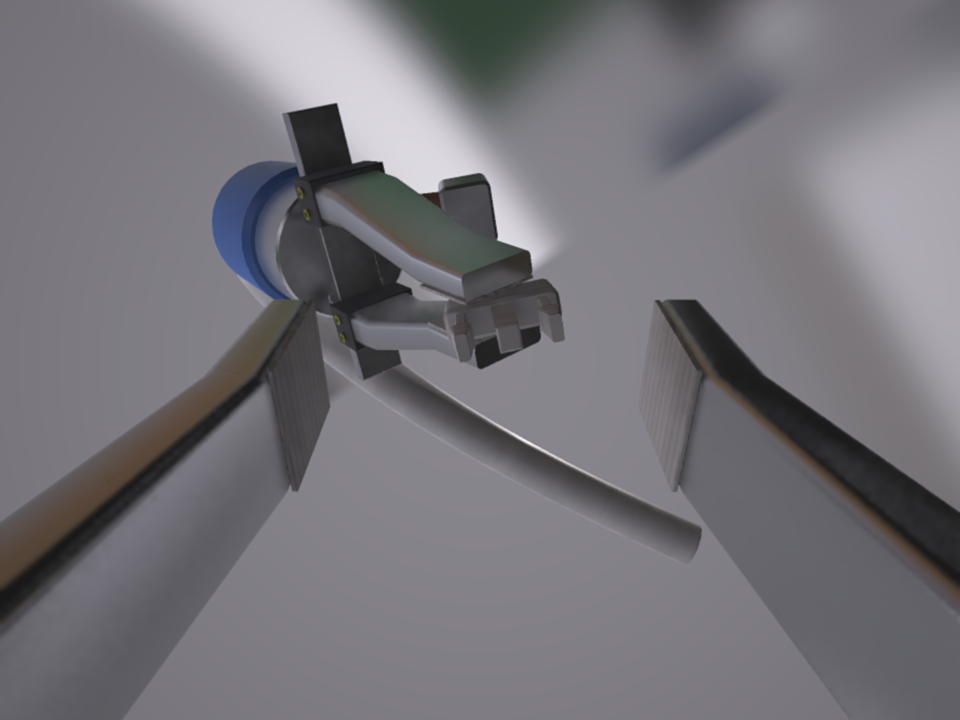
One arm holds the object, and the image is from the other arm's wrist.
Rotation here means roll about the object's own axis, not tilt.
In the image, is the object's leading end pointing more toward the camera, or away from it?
Toward

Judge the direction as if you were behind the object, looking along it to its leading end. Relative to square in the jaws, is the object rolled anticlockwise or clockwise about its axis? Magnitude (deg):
Clockwise, 2 deg

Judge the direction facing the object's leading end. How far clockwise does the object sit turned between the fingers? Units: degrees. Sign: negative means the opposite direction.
-2
